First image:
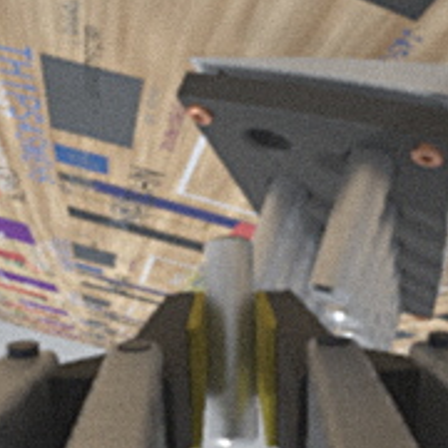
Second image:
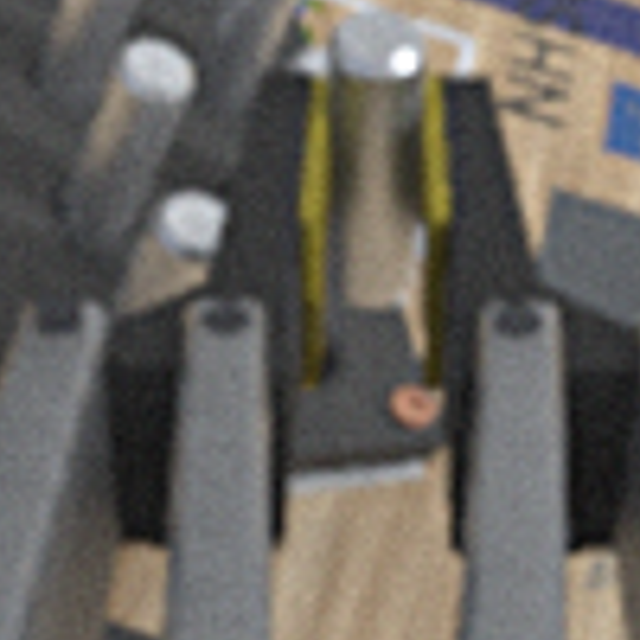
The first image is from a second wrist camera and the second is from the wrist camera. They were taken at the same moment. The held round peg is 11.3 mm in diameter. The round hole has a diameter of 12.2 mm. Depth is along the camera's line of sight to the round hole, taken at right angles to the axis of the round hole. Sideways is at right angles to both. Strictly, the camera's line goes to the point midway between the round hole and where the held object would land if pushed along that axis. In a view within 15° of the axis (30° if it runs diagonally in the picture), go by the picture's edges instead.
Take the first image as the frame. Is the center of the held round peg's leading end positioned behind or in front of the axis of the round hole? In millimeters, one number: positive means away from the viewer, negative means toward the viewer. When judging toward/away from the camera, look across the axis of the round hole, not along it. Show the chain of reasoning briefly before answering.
The first image: leading end at (228, 239), round hole at (268, 143)
The second image: leading end at (373, 280), round hole at (301, 351)
Let g be the gap along the axis, d the offset away from the first image's camera, and s the offset to the right in the first image
s ≈ -0.9 mm
In the first image it looks 23.8 mm out along the axis: 0.91 g + 0.41 d = 23.8
In the second image it looks 13.4 mm out along the axis: 0.62 g + 0.74 d - 0.26 s = 13.4
Solving: g = 29.1 mm, d = -6.6 mm
Answer: -6.6

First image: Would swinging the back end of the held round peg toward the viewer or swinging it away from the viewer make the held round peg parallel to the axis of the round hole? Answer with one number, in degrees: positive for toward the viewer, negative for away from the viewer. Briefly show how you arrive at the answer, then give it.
If it were straight, the held round peg would be seen about 76° from end-on
It's seen about 75° from end-on
Its back end leans 76 - 75 = 1° toward the viewer, so its leading end points away from the viewer
Answer: -1

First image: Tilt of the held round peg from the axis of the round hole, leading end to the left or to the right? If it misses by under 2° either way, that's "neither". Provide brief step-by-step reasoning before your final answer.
Leading end at (228, 239)
30 mm back along its center line: (231, 370)
If it were straight, that would be at (183, 363)
The difference has a component of 47.8 px to the right
At about 4.5 px/mm, that's 47.8 / 4.5 = 10.6 mm
Its back end leans asin(10.6 / 30) = 21° that way, so its leading end points to the left
Answer: left
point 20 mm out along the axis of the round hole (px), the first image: (242, 213)
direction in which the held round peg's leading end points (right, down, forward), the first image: [-0.02, -0.98, 0.20]
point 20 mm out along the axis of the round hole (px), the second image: (348, 279)
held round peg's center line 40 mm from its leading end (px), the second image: (376, 73)
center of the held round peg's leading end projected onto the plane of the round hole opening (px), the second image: (301, 386)
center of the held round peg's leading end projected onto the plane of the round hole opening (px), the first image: (268, 132)

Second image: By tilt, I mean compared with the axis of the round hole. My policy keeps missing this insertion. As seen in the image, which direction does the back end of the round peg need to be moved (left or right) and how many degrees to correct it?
Right, 19 degrees
